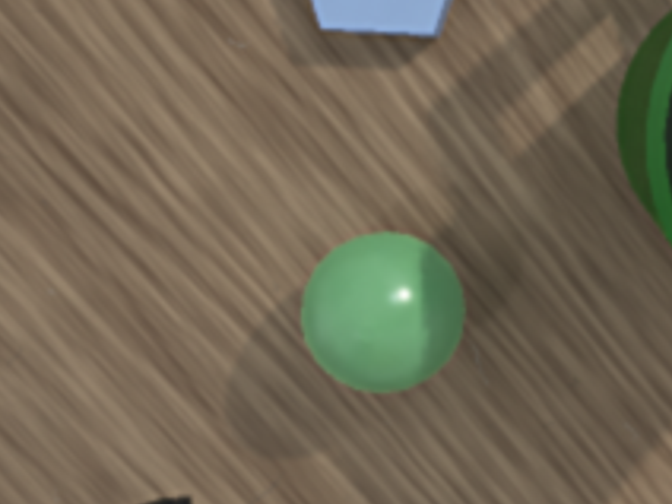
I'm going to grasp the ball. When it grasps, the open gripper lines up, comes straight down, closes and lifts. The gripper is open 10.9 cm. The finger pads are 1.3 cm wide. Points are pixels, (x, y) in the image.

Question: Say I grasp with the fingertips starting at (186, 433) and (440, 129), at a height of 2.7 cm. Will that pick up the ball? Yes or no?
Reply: No
